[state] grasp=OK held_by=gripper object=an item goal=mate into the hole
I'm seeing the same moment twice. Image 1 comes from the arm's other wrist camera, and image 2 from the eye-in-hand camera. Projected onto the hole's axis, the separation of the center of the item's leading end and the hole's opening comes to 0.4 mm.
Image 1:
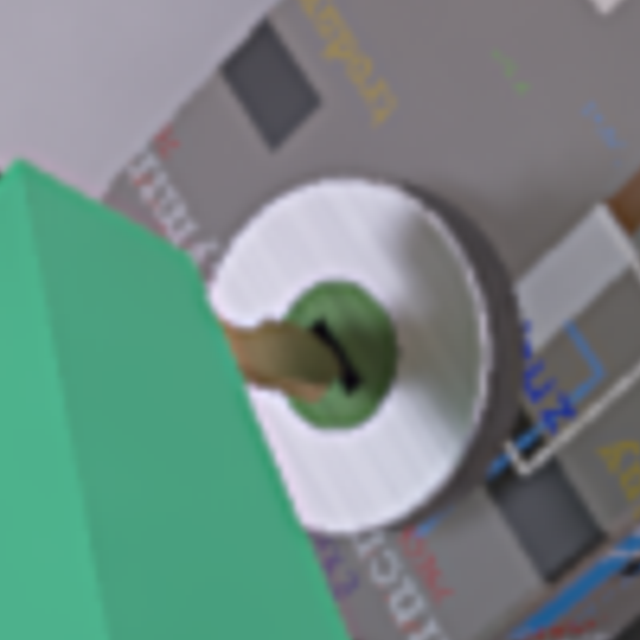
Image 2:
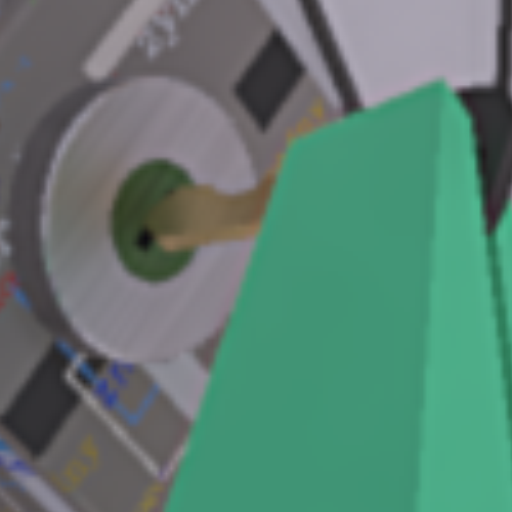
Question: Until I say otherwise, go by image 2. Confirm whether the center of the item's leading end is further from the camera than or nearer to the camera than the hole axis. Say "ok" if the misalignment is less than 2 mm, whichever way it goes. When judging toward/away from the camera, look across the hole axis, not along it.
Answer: ok

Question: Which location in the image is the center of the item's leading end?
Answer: (152, 221)

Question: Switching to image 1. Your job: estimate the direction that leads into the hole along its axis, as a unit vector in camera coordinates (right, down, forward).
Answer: [0.68, 0.04, 0.73]

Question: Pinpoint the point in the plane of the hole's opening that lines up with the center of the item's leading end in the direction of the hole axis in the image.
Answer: (333, 369)

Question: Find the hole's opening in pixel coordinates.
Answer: (334, 356)

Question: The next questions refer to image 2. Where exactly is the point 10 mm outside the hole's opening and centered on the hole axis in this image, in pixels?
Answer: (221, 226)

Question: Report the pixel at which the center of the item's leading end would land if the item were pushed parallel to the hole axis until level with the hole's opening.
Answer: (149, 221)

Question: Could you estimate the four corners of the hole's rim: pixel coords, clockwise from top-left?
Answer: (171, 187), (181, 201), (144, 254), (133, 241)

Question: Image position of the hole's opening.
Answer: (157, 221)

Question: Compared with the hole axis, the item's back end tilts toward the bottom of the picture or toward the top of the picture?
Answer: up

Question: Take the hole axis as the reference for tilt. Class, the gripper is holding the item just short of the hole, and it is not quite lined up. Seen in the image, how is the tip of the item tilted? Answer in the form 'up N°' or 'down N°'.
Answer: down 11°

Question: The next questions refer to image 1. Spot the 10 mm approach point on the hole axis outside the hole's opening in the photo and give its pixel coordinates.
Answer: (264, 355)

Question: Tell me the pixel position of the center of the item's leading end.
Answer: (330, 369)

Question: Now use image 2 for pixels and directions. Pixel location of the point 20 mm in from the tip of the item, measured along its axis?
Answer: (304, 197)

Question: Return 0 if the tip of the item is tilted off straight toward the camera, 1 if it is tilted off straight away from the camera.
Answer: 0

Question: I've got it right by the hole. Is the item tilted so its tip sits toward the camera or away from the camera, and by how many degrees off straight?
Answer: Tip toward the camera, 9°

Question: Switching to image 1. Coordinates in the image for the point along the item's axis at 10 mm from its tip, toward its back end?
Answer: (248, 346)

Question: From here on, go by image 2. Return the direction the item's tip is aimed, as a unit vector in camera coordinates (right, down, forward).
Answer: [-0.84, 0.14, 0.52]

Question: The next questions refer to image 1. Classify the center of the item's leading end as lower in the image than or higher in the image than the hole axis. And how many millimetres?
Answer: lower, 1 mm
